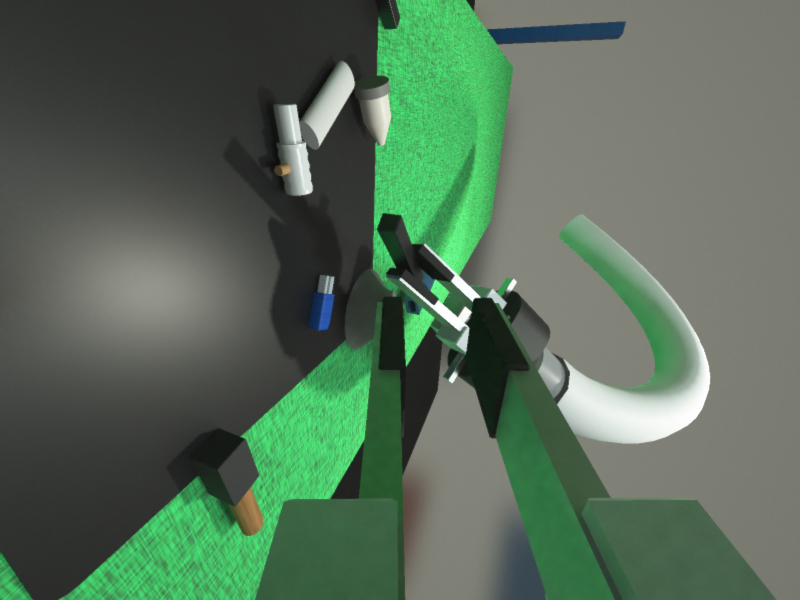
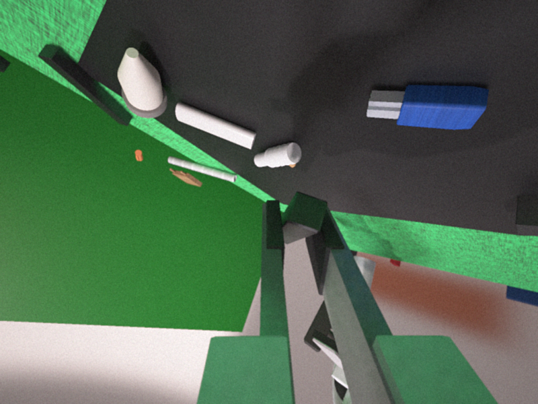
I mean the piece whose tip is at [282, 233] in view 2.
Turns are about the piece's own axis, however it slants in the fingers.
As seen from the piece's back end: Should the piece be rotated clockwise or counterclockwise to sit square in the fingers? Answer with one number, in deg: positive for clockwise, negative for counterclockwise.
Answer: -19

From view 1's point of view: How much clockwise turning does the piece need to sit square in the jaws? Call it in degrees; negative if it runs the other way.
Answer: 19

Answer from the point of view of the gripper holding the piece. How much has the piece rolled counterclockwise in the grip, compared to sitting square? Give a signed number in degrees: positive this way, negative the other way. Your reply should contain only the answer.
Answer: -19
